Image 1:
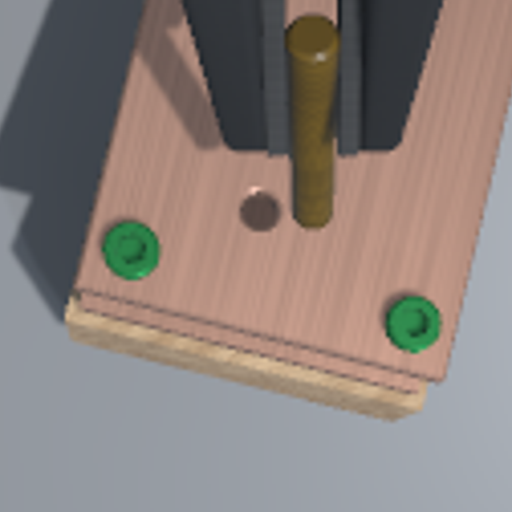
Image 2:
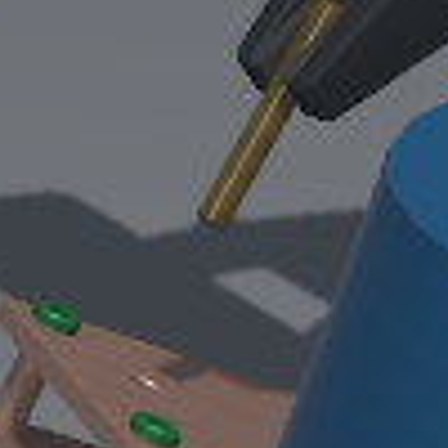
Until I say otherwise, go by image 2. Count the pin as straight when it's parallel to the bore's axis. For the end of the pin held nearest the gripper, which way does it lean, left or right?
right

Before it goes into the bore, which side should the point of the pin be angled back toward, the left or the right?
It should be angled back toward the right.

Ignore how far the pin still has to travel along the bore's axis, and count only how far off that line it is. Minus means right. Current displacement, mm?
1.7 mm

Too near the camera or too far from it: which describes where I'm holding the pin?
Too near the camera.

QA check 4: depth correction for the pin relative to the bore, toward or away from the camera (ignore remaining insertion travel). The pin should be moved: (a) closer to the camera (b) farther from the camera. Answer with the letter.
b

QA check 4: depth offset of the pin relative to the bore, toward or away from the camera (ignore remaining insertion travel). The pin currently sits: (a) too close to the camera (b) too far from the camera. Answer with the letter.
a

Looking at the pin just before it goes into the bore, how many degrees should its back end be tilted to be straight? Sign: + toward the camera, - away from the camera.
+13°

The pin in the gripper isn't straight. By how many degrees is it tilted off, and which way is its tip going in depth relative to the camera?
13°, tip toward the camera

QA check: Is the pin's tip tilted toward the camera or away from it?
The tip is tilted 13° toward the camera.
